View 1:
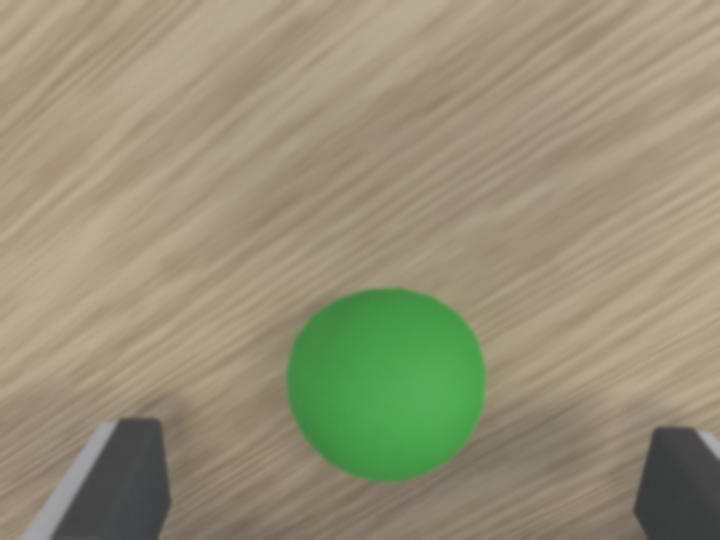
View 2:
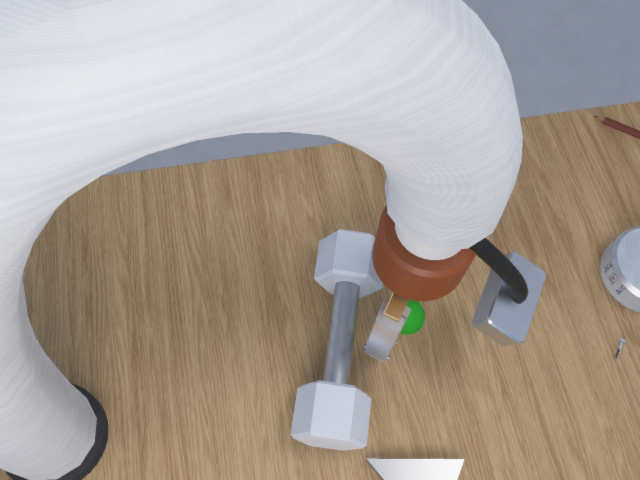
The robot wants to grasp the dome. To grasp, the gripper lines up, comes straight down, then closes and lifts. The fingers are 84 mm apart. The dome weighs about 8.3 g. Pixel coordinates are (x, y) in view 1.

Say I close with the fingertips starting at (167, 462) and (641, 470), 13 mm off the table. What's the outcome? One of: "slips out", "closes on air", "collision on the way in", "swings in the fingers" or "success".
slips out
